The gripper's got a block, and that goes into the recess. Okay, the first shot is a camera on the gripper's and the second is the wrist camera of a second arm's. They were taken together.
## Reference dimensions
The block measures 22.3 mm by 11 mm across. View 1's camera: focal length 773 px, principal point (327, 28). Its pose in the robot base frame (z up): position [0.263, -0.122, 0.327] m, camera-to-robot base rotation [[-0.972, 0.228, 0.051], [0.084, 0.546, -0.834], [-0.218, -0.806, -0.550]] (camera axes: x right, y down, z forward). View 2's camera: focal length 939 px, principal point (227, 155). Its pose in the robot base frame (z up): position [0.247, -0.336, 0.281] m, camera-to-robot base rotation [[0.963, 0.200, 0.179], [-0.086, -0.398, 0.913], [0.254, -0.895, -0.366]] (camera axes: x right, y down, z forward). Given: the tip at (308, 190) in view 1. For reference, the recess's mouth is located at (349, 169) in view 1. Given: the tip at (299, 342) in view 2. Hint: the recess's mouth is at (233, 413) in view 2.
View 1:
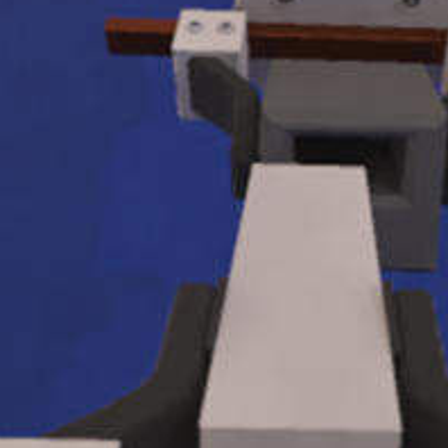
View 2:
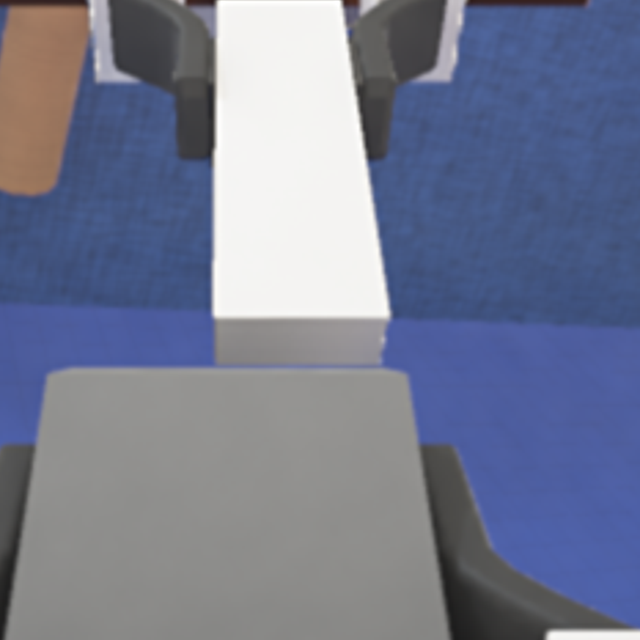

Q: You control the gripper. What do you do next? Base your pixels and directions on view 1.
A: Shift the block 8.7 mm to the right. Then push it straight in.
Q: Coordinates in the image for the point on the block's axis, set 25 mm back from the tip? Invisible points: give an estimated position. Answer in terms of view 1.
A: (306, 254)
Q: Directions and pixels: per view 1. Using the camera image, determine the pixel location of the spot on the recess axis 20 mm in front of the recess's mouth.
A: (353, 211)
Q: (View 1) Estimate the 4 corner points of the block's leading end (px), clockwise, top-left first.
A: (253, 163), (364, 166), (361, 217), (252, 214)
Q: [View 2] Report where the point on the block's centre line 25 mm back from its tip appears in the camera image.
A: (290, 204)
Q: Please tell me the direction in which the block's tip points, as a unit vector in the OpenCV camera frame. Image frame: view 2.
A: [0.00, 0.69, -0.73]
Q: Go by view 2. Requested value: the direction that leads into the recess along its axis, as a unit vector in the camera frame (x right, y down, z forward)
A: [0.00, 0.69, -0.72]
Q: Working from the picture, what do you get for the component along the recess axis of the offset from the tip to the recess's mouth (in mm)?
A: 10.6
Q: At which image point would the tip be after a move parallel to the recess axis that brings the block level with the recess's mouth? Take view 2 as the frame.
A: (304, 414)
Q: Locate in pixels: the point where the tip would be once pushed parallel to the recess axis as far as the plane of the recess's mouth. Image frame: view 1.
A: (308, 169)
